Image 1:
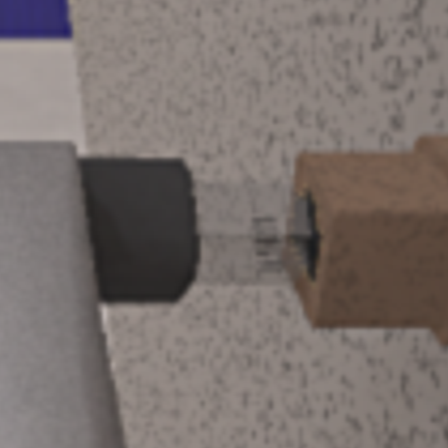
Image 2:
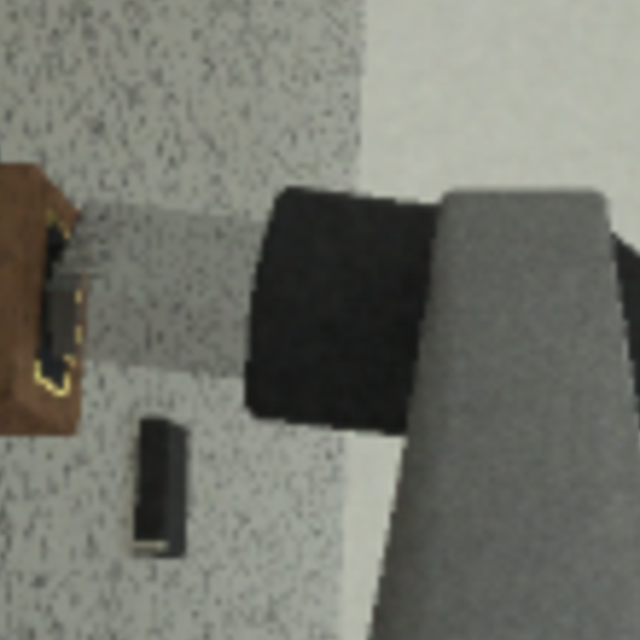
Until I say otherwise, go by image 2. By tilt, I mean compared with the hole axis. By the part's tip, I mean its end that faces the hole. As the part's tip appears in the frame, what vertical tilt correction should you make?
Tip tilted down
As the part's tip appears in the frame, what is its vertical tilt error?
Tip tilted up
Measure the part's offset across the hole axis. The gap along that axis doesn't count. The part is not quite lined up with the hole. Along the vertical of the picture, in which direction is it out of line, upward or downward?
Upward
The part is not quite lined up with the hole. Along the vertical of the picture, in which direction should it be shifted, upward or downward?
Downward
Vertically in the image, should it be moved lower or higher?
Lower
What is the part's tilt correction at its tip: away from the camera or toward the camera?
The tip needs 3° away from the camera.
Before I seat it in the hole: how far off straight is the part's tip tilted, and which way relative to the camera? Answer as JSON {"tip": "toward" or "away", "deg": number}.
{"tip": "toward", "deg": 3}
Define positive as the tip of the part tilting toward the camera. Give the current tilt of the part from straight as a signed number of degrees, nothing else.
3
